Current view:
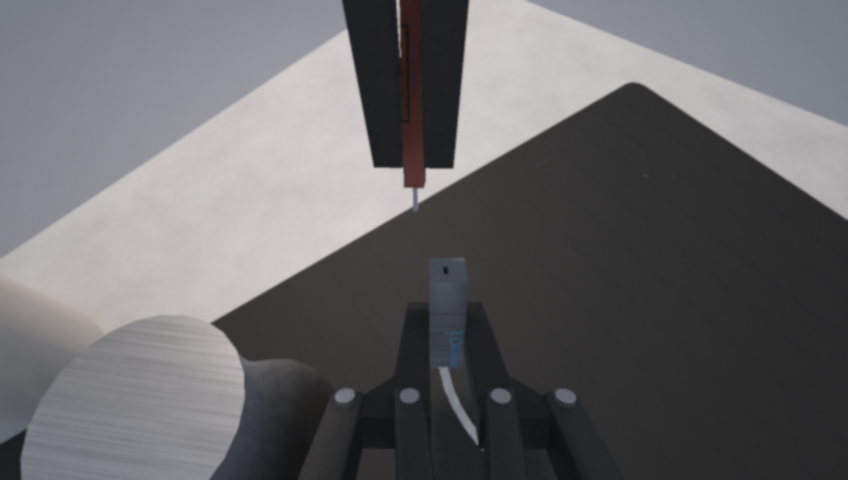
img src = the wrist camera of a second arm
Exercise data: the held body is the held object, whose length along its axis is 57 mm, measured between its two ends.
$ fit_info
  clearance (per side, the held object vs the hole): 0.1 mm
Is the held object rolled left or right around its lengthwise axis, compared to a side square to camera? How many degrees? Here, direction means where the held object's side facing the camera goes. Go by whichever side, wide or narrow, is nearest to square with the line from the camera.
Unclear from this view: probably between 33° left and 1° right. I'd look again from closer, or from another side.
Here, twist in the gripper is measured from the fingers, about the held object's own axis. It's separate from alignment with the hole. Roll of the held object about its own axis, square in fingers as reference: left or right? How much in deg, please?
Unclear from this view: probably between 27° left and 7° right. A closer look or another angle would help.
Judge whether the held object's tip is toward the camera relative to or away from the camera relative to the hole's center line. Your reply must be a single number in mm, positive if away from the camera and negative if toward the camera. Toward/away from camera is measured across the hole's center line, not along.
1.8
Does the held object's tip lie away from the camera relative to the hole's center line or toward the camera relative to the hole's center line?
Away
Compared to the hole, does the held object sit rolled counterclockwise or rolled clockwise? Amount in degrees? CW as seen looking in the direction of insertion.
Unclear from this view: probably between 9° clockwise and 25° counterclockwise. I'd look again from closer, or from another side.
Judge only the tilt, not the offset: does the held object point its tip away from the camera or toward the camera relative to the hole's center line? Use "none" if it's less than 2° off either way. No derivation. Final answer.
Toward
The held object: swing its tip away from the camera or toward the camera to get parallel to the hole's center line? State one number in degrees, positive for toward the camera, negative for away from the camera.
-7
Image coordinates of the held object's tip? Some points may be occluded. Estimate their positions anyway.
(415, 209)
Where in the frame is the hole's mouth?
(445, 270)
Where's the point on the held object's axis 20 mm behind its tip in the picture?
(414, 137)
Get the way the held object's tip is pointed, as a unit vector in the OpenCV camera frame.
[0.00, 0.92, 0.39]
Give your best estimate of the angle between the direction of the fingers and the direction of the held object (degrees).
19
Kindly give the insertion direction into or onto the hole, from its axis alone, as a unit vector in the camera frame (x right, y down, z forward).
[0.00, 0.87, 0.50]
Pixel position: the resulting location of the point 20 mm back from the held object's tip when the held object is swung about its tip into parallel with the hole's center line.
(414, 139)
